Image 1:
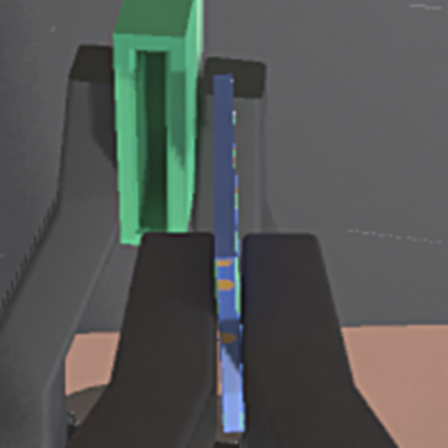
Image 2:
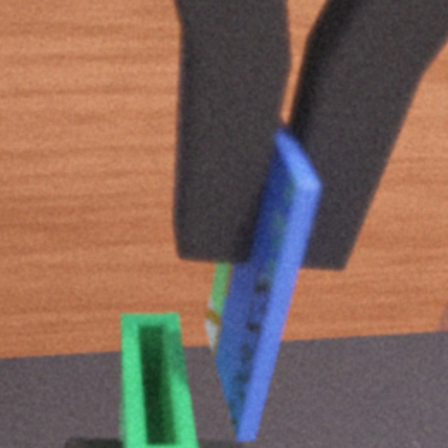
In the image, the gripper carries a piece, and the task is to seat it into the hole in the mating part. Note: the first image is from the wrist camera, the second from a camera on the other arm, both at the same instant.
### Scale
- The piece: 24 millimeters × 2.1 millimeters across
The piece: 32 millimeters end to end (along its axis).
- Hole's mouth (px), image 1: (151, 147)
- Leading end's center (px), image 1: (226, 161)
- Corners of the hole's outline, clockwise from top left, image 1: (133, 52), (165, 54), (166, 232), (138, 230)
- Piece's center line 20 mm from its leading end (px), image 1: (228, 271)
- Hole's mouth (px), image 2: (155, 377)
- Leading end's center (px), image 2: (227, 379)
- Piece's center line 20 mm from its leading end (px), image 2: (258, 236)
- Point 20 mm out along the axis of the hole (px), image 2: (161, 235)
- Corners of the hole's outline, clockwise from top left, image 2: (137, 322), (163, 321), (177, 443), (146, 443)
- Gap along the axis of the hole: 0 mm
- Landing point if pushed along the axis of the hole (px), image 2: (227, 381)
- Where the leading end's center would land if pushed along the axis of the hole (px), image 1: (226, 159)
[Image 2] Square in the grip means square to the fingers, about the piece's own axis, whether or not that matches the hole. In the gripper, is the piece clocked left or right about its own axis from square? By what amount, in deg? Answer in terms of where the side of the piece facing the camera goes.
4° right
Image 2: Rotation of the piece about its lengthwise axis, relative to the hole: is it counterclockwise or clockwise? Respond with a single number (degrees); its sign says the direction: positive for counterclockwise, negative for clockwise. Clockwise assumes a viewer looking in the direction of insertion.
4
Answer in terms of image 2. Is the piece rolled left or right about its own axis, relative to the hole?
Right
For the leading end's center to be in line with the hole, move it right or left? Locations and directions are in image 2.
Left
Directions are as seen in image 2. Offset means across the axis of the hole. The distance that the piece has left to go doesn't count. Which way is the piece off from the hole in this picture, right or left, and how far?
Right, 9 mm
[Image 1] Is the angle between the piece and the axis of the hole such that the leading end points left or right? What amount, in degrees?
5° left
